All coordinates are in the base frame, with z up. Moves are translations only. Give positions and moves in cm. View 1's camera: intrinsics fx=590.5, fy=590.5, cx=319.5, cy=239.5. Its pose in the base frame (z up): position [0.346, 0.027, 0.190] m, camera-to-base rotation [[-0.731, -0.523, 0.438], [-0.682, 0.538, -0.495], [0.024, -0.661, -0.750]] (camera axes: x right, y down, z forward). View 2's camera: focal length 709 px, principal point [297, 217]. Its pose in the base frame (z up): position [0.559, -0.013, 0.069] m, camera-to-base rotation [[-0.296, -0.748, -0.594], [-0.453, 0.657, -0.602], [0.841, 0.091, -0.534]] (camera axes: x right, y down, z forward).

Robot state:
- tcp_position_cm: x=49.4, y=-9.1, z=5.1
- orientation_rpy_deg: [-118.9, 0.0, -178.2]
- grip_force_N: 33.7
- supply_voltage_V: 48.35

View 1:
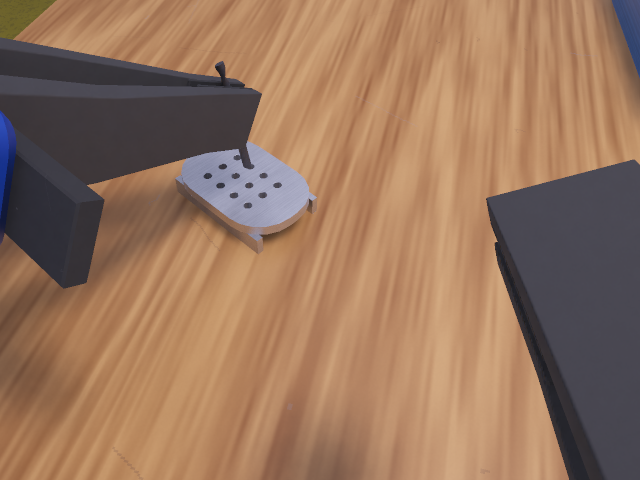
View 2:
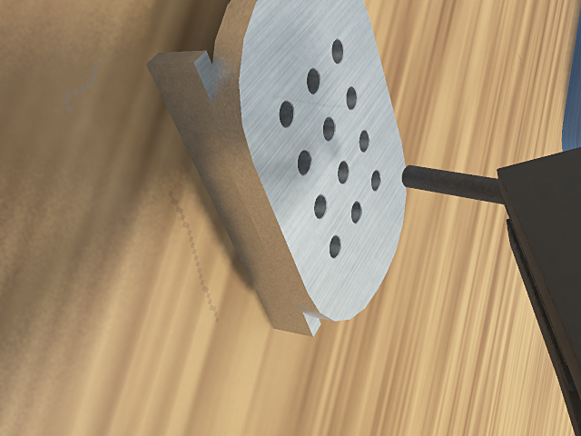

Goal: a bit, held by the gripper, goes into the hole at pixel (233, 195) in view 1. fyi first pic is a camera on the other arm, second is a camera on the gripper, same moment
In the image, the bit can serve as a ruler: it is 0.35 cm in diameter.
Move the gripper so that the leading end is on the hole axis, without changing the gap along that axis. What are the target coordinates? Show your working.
Now at x=49.4, y=-9.1, z=5.1
Move by x=0.0, y=0.9, z=0.0
x: 49.4 + 0.0 = 49.4
y: -9.1 + 0.9 = -8.2
z: 5.1 + 0.0 = 5.1
Answer: x=49.4, y=-8.2, z=5.1
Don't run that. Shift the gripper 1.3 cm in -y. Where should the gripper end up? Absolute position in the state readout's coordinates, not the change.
x=49.4, y=-10.4, z=5.1
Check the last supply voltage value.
48.35 V
